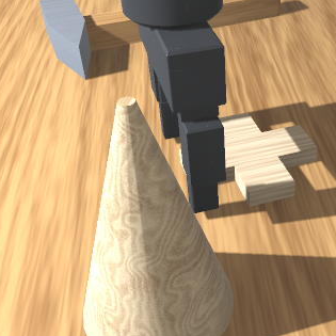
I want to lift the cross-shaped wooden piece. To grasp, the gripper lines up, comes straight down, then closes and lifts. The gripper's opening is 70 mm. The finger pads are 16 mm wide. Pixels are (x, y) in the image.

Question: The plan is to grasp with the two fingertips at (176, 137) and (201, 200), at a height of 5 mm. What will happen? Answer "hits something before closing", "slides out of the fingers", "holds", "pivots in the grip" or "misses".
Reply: holds
